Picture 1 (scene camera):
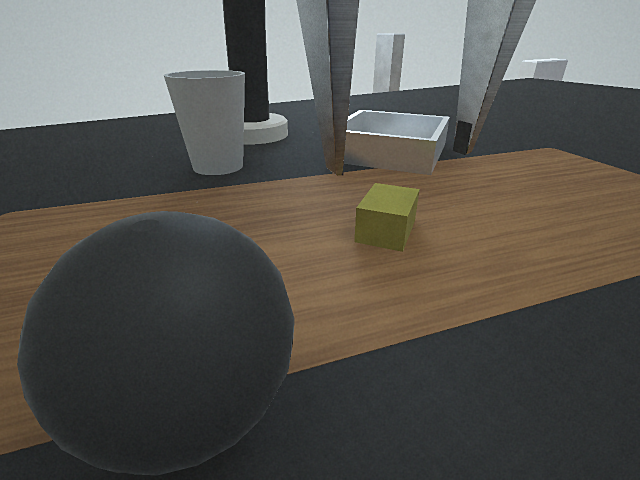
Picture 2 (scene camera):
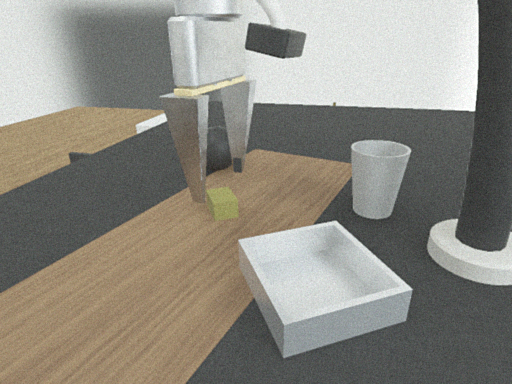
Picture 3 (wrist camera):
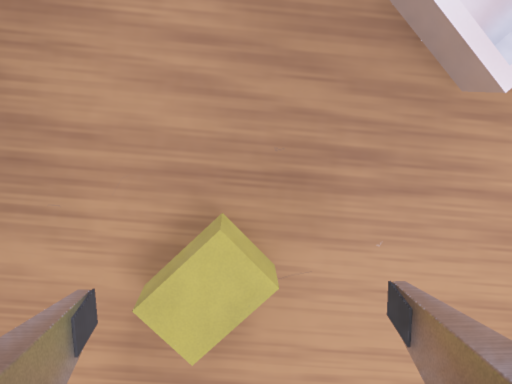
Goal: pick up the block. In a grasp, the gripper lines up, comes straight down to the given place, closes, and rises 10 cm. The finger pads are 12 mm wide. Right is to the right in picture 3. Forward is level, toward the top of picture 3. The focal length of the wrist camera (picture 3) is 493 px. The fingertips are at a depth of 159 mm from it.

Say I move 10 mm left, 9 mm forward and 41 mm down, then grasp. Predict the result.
It slips out as the fingers close.

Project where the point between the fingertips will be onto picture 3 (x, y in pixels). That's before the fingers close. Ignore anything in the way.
[217, 237]
